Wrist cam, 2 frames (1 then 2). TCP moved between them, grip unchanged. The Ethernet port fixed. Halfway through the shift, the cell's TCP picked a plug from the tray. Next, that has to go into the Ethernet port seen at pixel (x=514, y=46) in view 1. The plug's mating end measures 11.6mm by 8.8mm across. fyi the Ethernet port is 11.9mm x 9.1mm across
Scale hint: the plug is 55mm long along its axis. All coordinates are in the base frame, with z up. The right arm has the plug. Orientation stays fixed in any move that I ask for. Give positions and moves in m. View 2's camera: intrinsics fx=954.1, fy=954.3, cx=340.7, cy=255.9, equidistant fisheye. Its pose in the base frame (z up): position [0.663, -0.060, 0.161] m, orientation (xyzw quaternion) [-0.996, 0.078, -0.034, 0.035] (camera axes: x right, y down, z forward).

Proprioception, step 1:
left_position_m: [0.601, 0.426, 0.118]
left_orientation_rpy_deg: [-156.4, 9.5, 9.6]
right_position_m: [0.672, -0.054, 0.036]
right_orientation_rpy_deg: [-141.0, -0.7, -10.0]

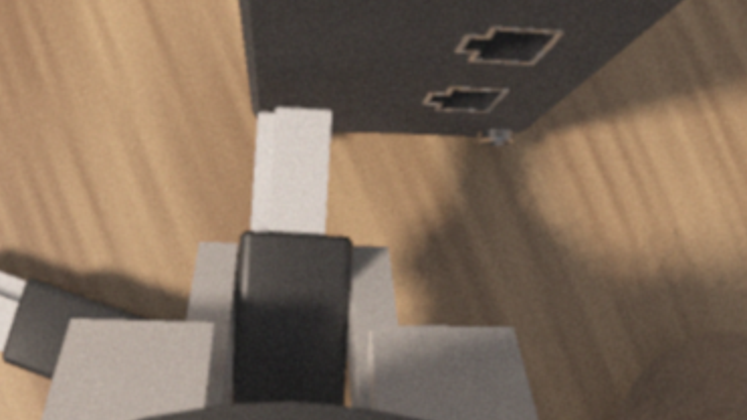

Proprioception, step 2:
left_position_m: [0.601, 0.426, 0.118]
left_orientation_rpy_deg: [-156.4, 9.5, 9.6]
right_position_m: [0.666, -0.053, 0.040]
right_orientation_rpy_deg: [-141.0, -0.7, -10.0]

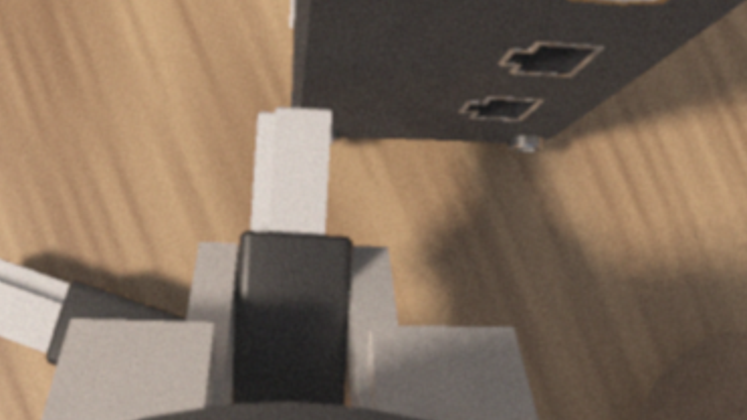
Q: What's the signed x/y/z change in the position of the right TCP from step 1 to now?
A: [-0.006, 0.001, 0.004]
